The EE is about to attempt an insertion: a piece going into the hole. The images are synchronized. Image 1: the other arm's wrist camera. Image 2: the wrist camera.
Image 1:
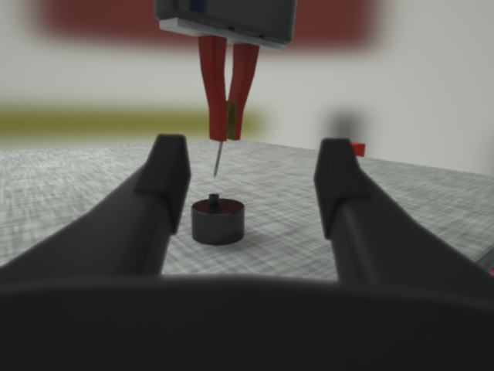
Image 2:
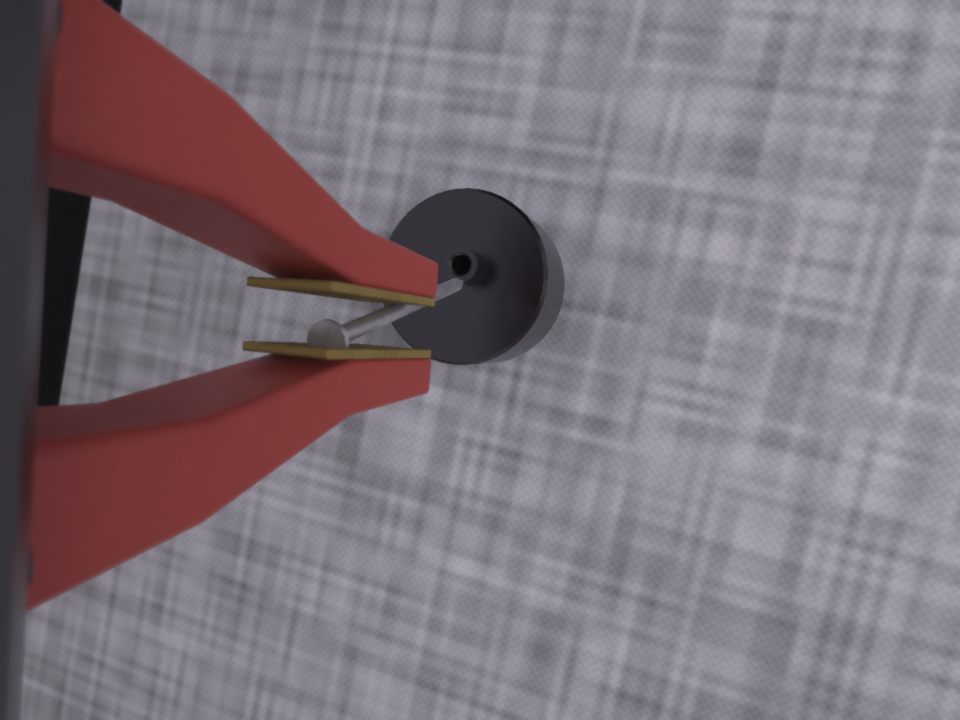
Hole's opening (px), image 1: (213, 194)
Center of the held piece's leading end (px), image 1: (214, 178)
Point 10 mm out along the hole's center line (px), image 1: (213, 184)
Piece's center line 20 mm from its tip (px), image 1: (218, 156)
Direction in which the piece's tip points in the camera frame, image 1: [-0.19, 0.98, 0.08]
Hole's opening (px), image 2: (460, 264)
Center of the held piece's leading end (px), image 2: (462, 281)
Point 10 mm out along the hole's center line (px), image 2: (447, 259)
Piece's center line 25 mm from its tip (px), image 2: (422, 299)
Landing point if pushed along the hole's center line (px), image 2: (479, 286)
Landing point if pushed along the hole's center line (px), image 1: (214, 192)
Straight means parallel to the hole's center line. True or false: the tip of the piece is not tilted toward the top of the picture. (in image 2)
False
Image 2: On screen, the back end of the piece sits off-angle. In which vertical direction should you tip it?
Up
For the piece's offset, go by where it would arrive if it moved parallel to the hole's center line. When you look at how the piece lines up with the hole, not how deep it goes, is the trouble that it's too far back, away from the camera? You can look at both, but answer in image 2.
No
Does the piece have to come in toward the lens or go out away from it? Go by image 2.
out
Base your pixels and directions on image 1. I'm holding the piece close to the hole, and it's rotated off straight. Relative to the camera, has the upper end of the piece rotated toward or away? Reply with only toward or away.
away
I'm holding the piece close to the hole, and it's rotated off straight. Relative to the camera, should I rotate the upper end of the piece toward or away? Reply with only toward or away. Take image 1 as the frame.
toward
